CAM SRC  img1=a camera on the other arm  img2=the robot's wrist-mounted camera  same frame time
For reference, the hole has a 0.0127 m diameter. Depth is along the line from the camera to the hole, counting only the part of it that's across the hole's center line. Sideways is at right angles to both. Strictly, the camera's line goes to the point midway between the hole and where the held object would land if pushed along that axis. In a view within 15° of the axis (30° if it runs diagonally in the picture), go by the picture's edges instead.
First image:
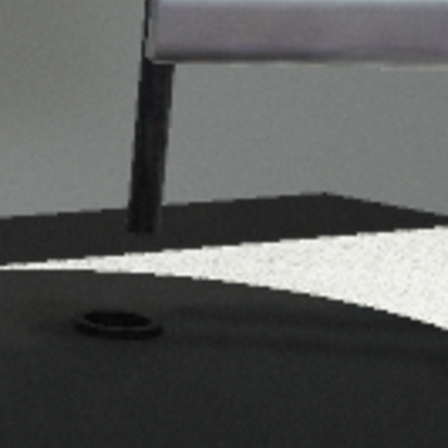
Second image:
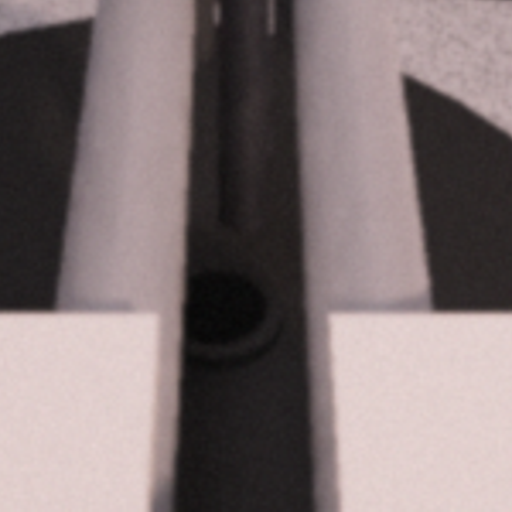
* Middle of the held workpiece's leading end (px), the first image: (142, 231)
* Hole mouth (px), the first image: (117, 319)
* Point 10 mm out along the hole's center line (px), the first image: (120, 270)
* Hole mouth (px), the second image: (216, 306)
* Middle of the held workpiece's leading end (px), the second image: (243, 214)
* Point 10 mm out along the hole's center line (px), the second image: (216, 242)
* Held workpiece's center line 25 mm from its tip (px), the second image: (243, 38)
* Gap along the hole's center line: 17.4 mm
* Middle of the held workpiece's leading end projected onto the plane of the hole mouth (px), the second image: (242, 330)
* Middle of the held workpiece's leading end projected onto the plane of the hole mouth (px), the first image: (137, 316)
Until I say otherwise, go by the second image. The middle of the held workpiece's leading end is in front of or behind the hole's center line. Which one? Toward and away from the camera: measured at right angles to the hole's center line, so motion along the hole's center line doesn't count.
In front
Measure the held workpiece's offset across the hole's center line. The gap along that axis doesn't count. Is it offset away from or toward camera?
Toward
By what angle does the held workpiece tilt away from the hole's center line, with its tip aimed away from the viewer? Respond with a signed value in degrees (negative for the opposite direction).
1
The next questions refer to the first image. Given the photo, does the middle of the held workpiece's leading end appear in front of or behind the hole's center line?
Behind
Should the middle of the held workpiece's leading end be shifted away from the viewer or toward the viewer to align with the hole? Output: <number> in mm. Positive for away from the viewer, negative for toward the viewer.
-3.4
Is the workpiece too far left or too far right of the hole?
right
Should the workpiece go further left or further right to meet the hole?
left
